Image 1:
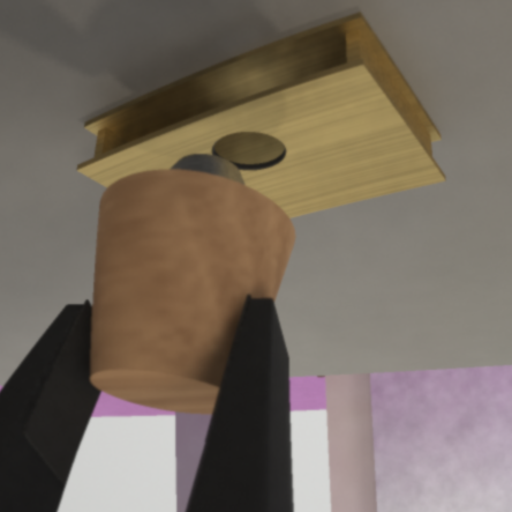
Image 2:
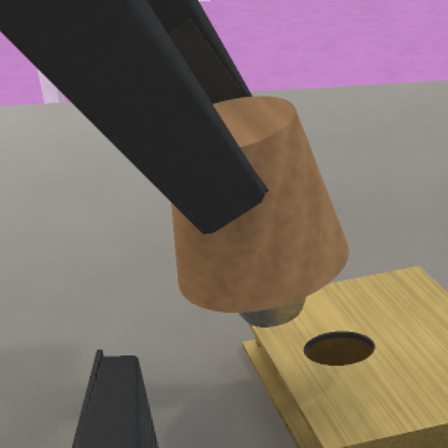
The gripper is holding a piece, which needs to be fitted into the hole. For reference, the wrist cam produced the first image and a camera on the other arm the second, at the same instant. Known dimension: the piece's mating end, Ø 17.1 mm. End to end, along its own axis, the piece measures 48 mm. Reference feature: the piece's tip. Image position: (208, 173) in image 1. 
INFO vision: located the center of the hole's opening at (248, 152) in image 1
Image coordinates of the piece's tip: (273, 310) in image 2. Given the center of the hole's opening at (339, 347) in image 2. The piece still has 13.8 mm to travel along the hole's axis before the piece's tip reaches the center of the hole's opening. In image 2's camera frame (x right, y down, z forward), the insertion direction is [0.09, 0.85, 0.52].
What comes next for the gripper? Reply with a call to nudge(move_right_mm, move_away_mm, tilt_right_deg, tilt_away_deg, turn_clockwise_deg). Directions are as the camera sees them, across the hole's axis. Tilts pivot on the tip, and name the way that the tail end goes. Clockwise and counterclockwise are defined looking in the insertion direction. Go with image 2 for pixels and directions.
nudge(15.5, 3.8, 7, 6, 0)
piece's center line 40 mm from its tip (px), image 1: (172, 353)
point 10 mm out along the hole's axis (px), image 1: (247, 188)
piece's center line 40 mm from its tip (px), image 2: (238, 157)
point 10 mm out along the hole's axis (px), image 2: (337, 312)
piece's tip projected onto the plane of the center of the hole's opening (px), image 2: (277, 359)
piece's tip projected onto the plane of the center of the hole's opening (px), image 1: (212, 119)
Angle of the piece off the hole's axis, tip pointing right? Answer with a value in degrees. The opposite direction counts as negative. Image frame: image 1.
8
